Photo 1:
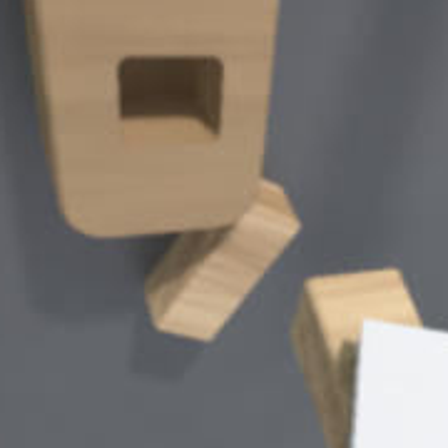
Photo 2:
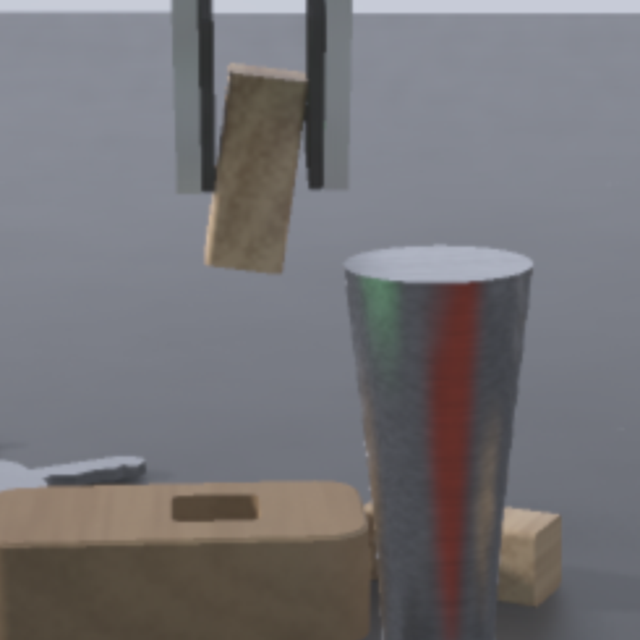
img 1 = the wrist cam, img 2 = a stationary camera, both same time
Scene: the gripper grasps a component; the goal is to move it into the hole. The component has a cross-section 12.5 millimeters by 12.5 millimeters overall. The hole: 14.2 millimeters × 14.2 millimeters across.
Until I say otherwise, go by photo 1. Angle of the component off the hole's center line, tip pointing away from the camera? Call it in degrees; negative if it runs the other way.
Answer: -8
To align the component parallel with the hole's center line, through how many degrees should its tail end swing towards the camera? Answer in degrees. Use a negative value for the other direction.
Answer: 8
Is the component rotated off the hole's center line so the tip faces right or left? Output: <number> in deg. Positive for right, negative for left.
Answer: 5
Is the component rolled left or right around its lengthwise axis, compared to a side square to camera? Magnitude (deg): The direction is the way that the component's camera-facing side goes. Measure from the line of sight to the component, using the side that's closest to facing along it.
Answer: right, 24°
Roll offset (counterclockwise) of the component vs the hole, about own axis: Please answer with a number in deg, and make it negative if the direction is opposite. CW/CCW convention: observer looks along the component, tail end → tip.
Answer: 0
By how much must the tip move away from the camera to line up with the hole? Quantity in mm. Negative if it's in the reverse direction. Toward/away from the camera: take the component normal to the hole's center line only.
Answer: -10.2
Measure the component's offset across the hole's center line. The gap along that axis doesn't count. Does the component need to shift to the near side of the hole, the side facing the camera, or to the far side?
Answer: near
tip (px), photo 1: [343, 304]
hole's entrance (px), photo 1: [171, 103]
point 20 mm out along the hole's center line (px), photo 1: [209, 191]
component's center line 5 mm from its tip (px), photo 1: [355, 336]
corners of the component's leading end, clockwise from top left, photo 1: [305, 279], [400, 268], [376, 326], [288, 339]
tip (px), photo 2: [243, 262]
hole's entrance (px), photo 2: [215, 507]
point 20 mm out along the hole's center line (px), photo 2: [213, 386]
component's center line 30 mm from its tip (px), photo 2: [267, 79]
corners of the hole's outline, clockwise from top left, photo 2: [171, 495], [258, 493], [261, 520], [171, 522]
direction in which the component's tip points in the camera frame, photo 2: [-0.12, 0.97, 0.23]
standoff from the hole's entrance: 37.5 mm
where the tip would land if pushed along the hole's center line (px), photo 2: [247, 484]
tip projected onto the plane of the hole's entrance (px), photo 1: [256, 133]
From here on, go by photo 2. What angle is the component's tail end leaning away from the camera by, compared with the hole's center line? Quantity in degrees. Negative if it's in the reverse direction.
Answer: -1
